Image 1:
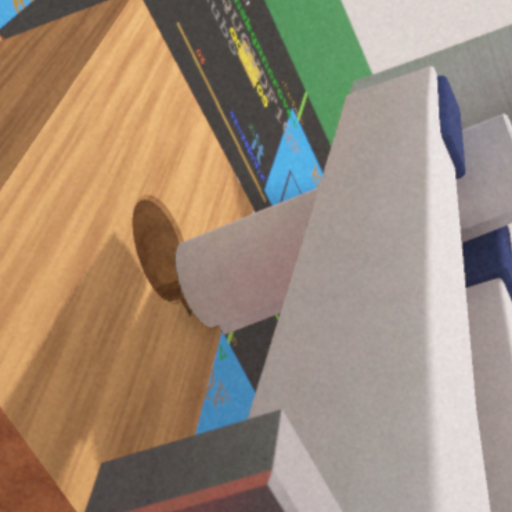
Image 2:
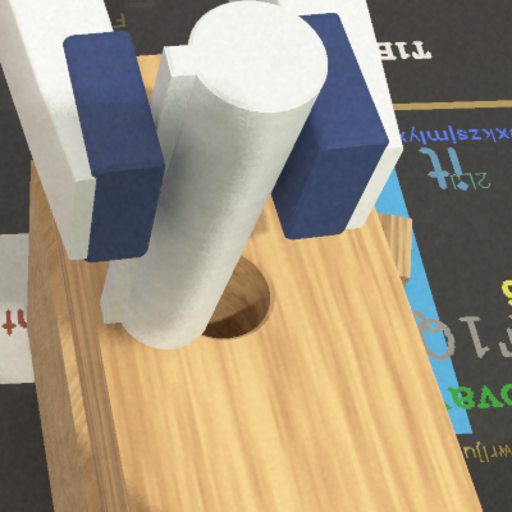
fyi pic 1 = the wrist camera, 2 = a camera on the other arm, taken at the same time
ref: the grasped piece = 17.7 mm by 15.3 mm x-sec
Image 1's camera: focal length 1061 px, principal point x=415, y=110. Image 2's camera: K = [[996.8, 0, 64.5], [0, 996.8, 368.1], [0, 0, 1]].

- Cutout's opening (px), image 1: x=162, y=248
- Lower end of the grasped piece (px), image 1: x=196, y=284
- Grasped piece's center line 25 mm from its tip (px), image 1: x=330, y=232
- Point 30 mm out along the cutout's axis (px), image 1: x=330, y=193
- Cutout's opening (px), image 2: x=218, y=290
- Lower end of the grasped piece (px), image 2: x=162, y=307
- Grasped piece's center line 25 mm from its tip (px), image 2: x=194, y=224
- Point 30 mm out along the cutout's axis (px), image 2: x=258, y=174
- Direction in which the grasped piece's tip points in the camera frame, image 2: [-0.08, 0.40, 0.91]
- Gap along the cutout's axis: 0.7 mm
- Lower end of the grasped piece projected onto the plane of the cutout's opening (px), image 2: x=162, y=309
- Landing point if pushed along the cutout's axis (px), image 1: x=192, y=286
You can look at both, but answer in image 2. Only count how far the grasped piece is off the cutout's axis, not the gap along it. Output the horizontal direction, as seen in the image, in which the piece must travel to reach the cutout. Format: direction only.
right
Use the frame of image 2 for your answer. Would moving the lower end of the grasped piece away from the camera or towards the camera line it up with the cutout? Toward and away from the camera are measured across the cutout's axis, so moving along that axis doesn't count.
Away
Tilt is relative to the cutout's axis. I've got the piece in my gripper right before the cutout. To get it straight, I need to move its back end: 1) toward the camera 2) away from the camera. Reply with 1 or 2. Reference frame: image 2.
2
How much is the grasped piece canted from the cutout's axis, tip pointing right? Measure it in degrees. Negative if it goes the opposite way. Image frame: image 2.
-3
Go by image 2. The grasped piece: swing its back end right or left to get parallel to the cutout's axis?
Left
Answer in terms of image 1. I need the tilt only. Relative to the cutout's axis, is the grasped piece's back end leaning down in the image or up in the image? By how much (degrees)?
3° up
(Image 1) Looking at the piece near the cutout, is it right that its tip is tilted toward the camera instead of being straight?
Yes
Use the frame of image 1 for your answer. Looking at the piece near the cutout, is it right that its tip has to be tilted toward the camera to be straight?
No
